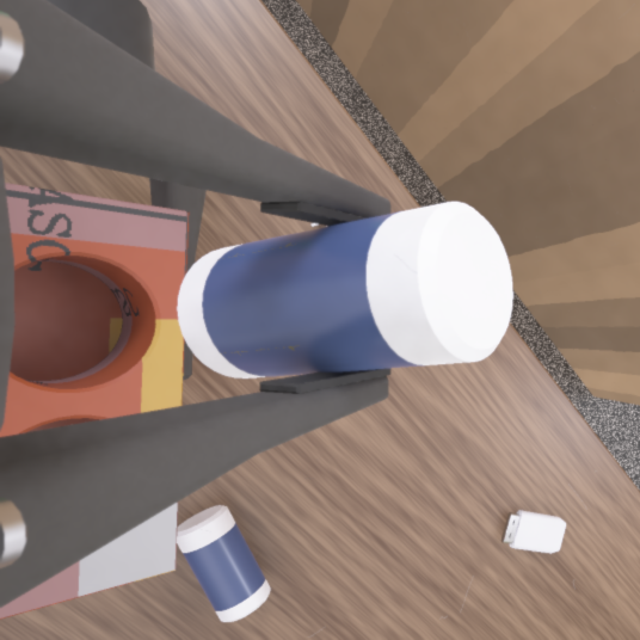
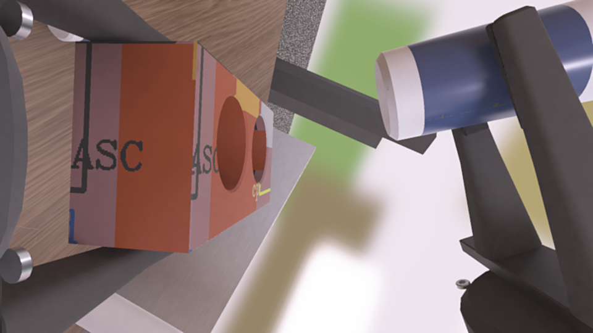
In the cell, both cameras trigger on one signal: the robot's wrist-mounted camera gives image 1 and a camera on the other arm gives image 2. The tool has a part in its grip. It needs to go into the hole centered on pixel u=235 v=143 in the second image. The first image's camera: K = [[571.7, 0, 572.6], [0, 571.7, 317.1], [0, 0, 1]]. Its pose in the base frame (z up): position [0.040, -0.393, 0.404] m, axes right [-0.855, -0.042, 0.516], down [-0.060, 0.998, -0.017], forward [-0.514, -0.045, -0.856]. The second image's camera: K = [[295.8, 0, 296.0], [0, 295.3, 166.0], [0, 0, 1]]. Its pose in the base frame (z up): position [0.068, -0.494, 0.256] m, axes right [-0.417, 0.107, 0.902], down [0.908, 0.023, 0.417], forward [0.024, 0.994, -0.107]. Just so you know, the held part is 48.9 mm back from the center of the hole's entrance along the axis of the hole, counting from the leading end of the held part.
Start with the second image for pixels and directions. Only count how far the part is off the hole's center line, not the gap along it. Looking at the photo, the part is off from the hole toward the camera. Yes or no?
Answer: Yes
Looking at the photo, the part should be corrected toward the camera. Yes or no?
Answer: No
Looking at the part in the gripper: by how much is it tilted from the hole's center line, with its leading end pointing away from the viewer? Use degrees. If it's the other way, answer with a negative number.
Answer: 4
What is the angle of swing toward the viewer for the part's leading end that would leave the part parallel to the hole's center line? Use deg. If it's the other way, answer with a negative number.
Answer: 4
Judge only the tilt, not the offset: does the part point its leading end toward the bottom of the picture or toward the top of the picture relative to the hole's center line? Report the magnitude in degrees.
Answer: Down, 15°
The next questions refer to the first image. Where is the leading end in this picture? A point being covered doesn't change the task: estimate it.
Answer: [238, 313]
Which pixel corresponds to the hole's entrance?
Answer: [78, 322]
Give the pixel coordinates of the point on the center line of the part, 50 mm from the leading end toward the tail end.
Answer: [428, 287]
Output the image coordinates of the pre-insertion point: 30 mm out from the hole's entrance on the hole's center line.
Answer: [117, 324]
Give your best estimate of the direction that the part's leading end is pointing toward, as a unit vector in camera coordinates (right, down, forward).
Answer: [-0.92, 0.09, 0.39]
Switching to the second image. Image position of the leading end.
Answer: [382, 99]
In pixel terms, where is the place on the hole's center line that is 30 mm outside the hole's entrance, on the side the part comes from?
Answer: [321, 147]
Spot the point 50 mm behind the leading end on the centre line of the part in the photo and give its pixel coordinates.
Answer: [560, 56]
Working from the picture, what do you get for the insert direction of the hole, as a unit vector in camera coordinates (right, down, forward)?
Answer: [-0.99, -0.05, 0.11]
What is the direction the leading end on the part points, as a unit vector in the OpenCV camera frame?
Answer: [-0.96, 0.19, 0.21]
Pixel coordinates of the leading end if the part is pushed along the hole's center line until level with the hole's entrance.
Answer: [234, 95]
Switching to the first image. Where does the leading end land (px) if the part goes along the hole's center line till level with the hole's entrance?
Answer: [156, 313]
